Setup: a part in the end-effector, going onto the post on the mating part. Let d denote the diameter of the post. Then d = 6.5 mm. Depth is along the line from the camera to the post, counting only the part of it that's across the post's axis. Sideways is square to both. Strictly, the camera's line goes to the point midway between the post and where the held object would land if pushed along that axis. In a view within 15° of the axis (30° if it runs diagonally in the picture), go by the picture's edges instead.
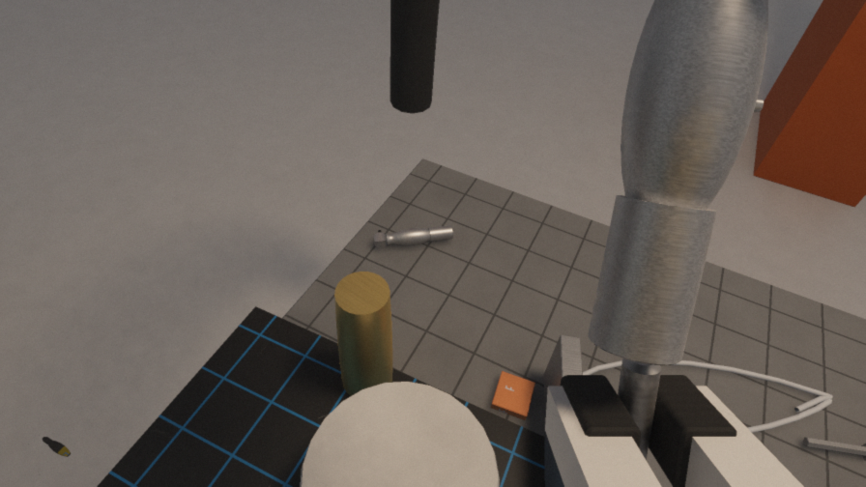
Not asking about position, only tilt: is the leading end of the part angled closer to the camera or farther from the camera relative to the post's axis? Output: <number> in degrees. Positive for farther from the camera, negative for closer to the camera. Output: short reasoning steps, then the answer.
If it were straight, the part would be seen about 62° from end-on
It's seen about 73° from end-on
Its rear end leans 73 - 62 = 11° farther from the camera, so its leading end points closer to the camera
=> -11

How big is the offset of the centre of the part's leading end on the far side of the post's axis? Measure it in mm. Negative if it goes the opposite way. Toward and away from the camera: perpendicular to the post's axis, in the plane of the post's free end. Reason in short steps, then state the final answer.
Leading end at (633, 347), post at (642, 359)
Gap along the axis ≈ 4.8 mm
Pushed straight on, it lands at (629, 372)
Its miss has a component of 15.5 px closer to the camera
Scale that way ≈ 2.96 px/mm
Offset = 15.5 / 2.96 = 5.2 mm
=> -5.2

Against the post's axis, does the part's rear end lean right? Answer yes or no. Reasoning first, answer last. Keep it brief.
Leading end at (633, 347)
50 mm back along its center line: (703, 29)
If it were straight, that would be at (680, 17)
The difference has a component of 25.1 px right
At about 7.87 px/mm, that's 25.1 / 7.87 = 3.2 mm
Its rear end leans asin(3.2 / 50) = 4° that way, so its leading end points left
=> yes

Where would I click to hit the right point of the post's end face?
(655, 361)

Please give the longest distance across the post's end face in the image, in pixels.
26 px

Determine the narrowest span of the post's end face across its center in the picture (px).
12 px

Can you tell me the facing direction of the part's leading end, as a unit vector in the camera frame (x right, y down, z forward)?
[-0.14, 0.98, 0.17]

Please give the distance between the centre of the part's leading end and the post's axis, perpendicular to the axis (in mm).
5.5 mm

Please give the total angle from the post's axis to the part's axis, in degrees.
12°
